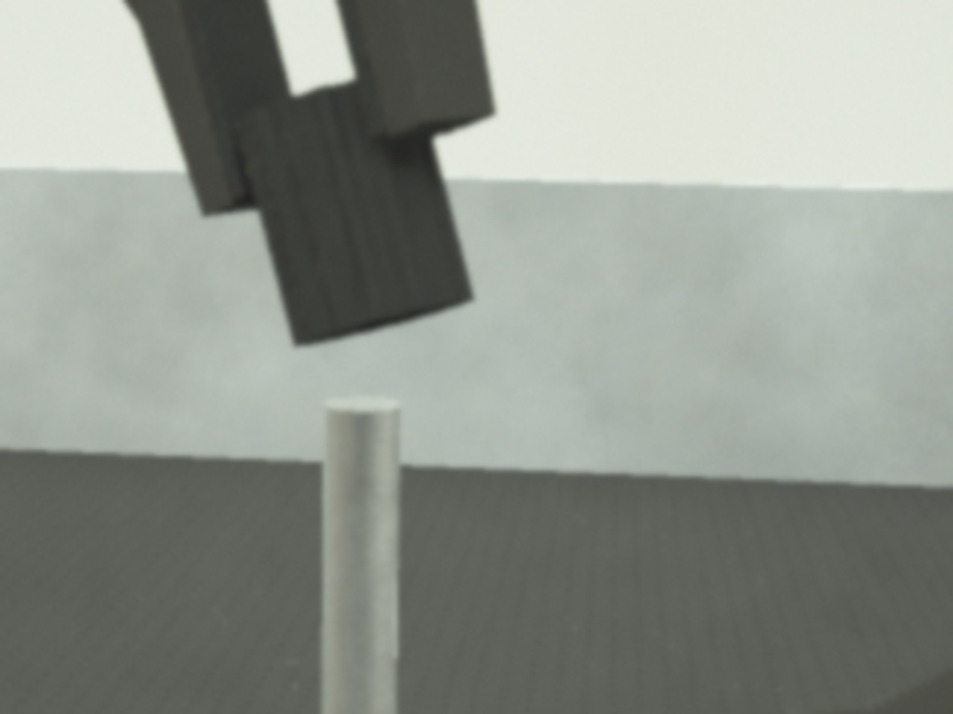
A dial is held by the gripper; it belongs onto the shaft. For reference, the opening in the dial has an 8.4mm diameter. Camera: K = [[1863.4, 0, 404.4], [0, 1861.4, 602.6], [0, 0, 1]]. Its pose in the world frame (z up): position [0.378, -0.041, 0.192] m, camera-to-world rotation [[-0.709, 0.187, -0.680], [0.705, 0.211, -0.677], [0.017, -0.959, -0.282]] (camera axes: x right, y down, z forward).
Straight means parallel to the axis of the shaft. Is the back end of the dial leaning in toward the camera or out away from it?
away
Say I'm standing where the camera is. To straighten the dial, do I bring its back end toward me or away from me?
Toward
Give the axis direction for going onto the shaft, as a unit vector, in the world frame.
[0.00, 0.00, -1.00]
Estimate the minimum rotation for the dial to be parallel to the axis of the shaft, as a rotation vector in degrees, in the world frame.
[-19, -3, 0]
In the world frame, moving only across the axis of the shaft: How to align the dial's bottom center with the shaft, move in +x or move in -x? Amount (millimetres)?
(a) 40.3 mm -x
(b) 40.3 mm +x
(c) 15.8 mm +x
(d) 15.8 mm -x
d
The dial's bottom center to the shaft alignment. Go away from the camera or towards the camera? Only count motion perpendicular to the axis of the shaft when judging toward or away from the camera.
away
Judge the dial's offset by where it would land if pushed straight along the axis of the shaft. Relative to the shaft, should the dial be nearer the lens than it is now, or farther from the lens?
Farther
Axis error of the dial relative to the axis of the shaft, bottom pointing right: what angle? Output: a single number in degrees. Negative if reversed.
15.3
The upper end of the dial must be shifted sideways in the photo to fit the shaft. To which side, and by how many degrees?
Right, 15.3°
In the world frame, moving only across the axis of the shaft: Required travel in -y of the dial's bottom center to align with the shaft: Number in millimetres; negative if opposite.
19.3
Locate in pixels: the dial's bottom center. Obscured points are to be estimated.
[384, 323]
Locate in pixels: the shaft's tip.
[362, 403]
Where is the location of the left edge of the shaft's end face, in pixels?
[323, 403]
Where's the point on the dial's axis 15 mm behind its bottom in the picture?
[342, 162]
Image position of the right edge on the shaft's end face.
[400, 404]
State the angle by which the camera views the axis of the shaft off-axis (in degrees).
79.7
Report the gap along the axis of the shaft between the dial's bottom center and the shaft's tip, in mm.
11.9
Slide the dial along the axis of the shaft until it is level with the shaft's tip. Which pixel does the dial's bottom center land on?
[382, 451]
